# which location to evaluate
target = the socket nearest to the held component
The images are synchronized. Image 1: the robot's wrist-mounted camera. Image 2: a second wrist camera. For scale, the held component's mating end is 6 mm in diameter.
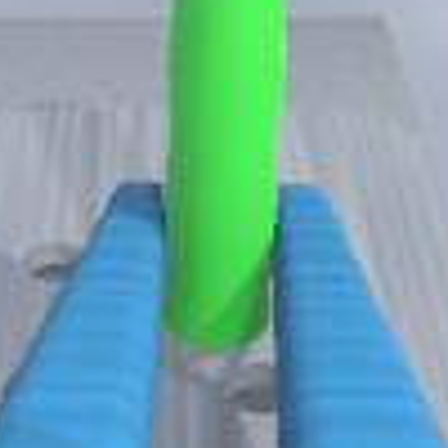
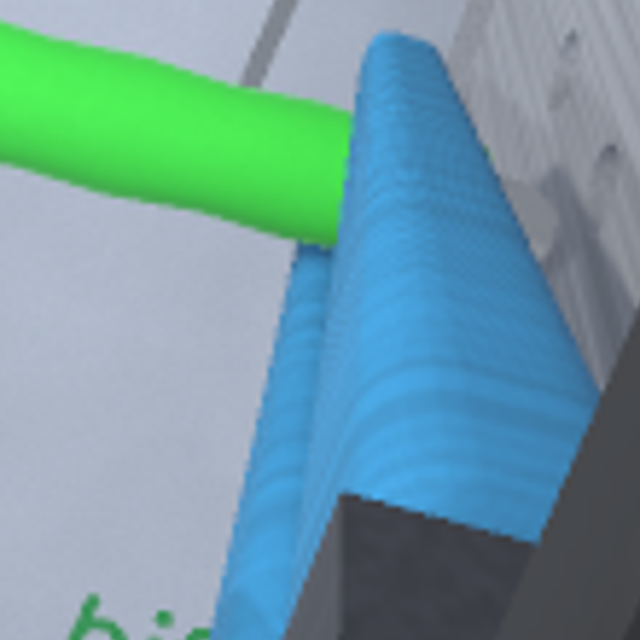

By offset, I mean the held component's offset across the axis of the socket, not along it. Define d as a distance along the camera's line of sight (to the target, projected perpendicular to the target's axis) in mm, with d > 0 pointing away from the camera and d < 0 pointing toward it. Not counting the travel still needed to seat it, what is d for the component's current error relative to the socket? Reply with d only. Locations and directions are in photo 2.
1.6
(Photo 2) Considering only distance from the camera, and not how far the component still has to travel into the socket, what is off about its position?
It is too far from the camera
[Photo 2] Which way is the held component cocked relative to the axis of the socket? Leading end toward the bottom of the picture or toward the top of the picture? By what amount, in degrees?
up, 2°
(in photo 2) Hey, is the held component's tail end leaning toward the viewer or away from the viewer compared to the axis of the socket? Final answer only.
toward
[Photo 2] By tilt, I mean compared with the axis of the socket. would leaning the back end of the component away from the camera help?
yes
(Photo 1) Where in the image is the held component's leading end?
(213,365)
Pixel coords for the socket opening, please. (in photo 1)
(259,387)
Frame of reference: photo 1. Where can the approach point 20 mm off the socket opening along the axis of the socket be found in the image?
(265,196)
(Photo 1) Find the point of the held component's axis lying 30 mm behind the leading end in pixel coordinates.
(225,82)
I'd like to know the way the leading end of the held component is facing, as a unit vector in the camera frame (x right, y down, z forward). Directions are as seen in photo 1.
[-0.03, 0.91, 0.41]
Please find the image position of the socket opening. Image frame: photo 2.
(600,189)
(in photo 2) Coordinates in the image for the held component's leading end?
(545,231)
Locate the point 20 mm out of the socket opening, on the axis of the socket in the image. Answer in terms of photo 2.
(337,112)
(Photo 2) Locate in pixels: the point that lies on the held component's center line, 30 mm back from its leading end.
(146,130)
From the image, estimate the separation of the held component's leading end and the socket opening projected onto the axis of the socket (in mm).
2.7 mm
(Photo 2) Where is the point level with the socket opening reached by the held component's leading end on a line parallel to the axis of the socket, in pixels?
(581,241)
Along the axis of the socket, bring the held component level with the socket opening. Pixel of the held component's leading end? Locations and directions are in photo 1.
(213,390)
